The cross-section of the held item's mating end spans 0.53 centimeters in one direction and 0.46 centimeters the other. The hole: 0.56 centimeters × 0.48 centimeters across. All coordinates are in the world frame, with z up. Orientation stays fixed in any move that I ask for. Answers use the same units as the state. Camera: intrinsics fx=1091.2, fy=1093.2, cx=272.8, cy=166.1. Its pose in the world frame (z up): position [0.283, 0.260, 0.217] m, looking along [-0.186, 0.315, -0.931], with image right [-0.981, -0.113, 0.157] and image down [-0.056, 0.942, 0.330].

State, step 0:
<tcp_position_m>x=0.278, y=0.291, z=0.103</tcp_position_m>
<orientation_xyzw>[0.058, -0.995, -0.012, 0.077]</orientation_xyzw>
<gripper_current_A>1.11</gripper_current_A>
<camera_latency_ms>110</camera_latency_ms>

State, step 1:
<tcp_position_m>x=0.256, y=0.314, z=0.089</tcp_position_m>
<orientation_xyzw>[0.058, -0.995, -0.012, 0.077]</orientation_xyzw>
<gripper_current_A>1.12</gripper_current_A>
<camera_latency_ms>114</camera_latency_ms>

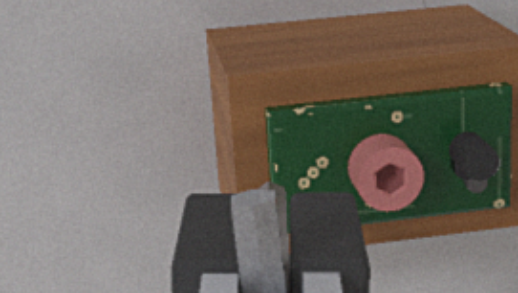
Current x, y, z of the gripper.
x=0.256, y=0.314, z=0.089

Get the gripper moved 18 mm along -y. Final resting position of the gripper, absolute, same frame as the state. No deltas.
x=0.256, y=0.296, z=0.089

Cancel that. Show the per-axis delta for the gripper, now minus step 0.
x=-0.022, y=0.023, z=-0.014

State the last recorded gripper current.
1.12 A
